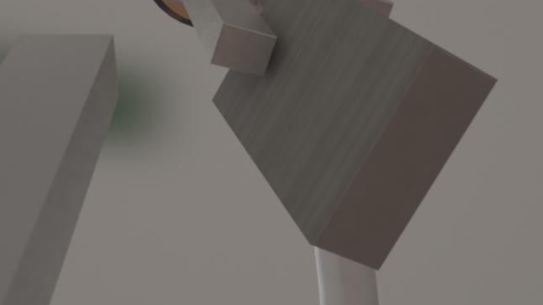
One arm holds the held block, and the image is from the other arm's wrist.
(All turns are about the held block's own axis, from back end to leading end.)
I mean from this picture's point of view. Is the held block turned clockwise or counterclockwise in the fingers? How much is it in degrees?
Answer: 12 degrees clockwise
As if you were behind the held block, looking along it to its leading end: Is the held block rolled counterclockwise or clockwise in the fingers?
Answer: counterclockwise
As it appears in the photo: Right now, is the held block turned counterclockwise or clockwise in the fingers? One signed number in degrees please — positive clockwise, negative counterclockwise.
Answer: 12
